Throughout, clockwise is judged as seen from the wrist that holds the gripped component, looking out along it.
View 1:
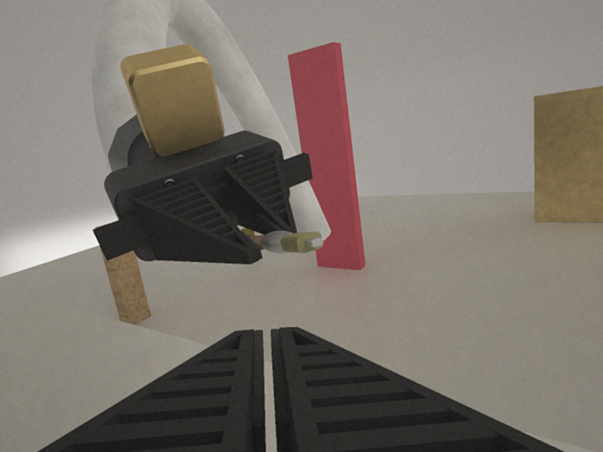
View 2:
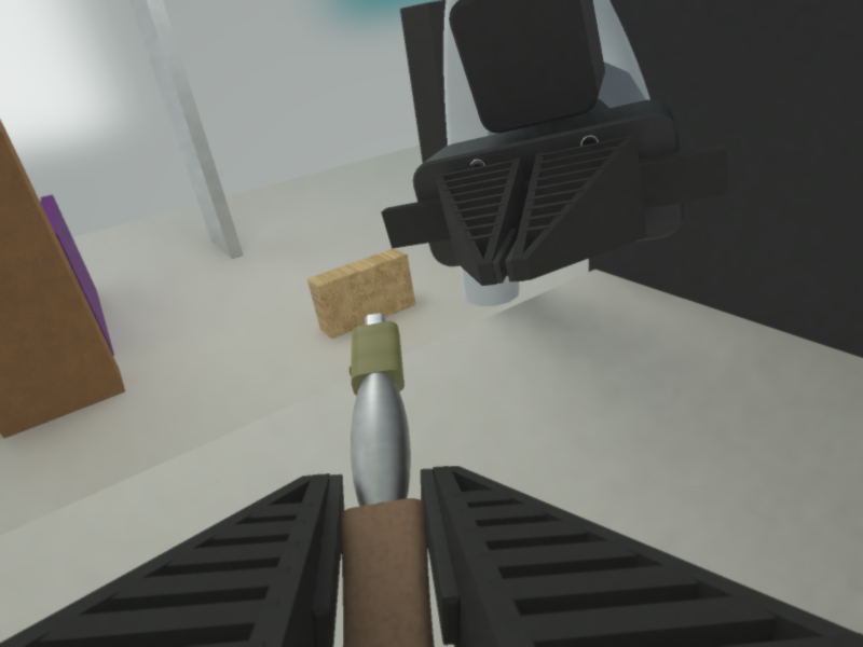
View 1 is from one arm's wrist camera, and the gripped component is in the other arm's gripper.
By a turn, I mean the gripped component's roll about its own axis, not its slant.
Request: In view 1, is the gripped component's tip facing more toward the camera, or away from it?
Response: Toward

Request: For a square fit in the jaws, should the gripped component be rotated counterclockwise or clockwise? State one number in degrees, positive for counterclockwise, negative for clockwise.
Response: -9
